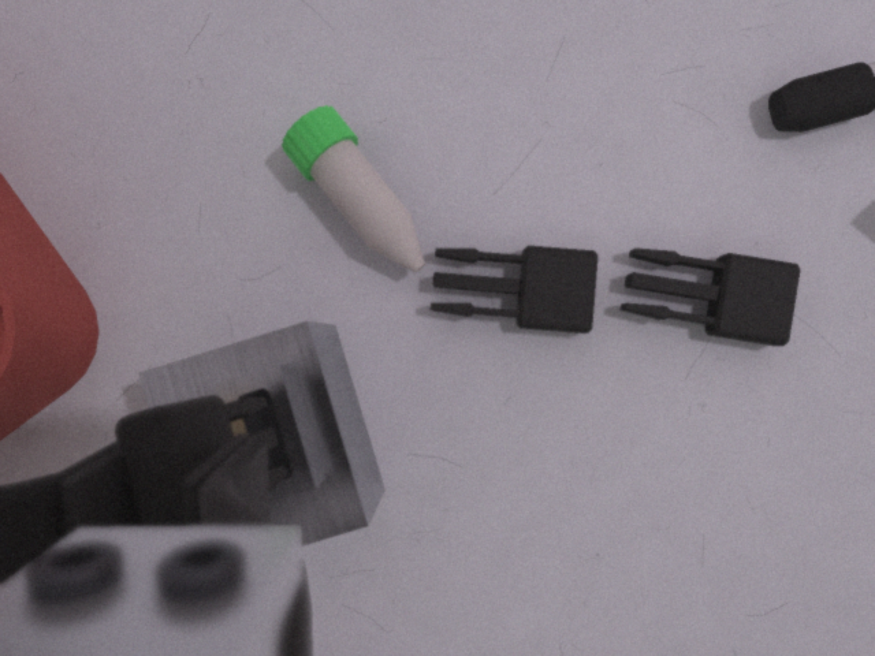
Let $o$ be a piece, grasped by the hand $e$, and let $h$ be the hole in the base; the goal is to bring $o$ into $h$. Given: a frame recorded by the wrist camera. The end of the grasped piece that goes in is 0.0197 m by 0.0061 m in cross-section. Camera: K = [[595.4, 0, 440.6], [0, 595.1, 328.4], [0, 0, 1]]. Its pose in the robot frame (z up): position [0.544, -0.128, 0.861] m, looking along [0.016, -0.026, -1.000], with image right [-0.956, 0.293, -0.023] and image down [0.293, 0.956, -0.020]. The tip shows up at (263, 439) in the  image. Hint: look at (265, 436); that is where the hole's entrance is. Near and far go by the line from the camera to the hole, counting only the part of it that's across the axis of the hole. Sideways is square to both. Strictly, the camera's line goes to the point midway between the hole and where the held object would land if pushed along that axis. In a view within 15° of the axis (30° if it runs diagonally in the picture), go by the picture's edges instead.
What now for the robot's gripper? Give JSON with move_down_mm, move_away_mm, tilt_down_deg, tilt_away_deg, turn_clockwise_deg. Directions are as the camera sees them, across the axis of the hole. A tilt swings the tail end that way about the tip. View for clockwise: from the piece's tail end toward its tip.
{"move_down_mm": -0.4, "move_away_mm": 0.0, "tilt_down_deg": 0, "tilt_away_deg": 0, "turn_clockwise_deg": 0}

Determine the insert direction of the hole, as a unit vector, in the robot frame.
[0.00, 0.00, -1.00]

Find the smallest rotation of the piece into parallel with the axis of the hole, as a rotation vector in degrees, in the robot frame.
[0, 0, 0]

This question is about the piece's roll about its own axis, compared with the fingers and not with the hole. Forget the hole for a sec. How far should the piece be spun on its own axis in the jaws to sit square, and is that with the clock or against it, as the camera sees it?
17 degrees with the clock

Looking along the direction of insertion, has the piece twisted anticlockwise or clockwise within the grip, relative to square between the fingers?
anticlockwise
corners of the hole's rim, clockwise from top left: (235, 396), (267, 386), (294, 477), (262, 486)
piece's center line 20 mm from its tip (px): (228, 456)
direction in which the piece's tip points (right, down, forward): [0.02, 0.02, 1.00]
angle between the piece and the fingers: 8°
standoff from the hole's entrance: 1.7 mm
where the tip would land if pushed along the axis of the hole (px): (265, 438)
